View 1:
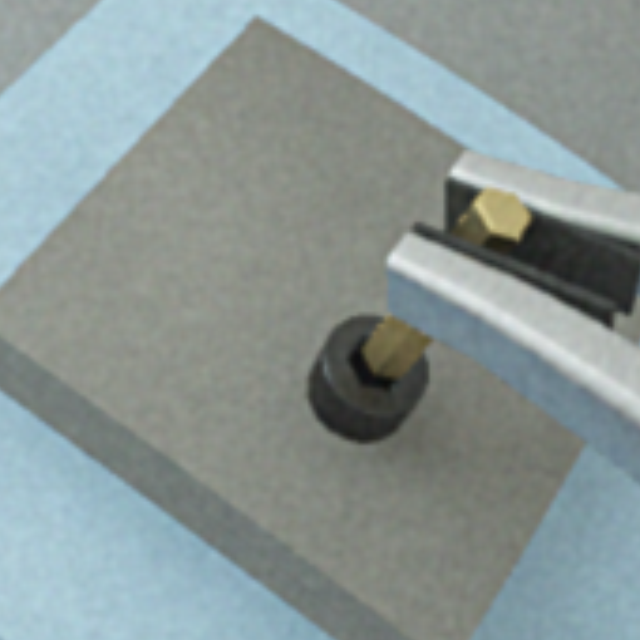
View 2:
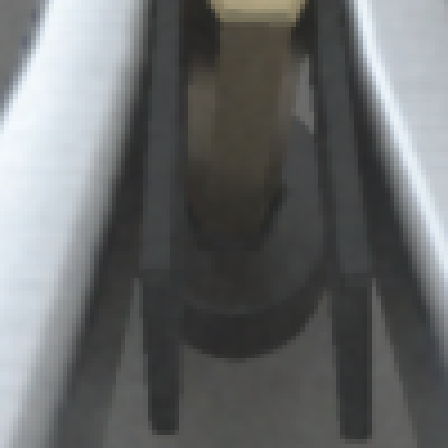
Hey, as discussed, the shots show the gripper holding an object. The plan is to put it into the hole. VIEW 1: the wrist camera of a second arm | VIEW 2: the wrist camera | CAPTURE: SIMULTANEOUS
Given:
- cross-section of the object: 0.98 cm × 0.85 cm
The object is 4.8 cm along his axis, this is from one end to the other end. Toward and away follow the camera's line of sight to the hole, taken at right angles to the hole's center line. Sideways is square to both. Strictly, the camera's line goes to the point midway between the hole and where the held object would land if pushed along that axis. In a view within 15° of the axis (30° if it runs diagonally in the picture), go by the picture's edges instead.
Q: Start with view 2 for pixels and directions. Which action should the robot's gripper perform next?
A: Swing the object's top 3 deg left and 5 deg away from the camera, pivoting on its tip. Move the object 1 mm away from the camera. Then guide it straight in.

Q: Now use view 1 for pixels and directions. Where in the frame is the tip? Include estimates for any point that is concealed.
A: (386, 356)

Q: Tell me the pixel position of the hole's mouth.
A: (377, 363)

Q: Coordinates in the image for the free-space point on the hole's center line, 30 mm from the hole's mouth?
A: (429, 277)

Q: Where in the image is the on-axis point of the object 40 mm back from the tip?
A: (483, 237)

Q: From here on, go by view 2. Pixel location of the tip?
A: (228, 184)

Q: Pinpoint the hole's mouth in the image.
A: (229, 191)

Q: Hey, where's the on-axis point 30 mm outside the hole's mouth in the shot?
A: (220, 40)

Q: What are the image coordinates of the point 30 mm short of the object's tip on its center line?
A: (243, 59)

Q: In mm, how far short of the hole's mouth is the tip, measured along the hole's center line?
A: 3 mm

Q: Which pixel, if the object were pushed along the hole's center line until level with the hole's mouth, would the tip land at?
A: (229, 199)

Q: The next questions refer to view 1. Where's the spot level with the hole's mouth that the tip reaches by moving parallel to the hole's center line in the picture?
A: (380, 365)

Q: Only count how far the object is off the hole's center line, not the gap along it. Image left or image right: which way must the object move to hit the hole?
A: Image left

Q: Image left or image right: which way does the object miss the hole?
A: Image right
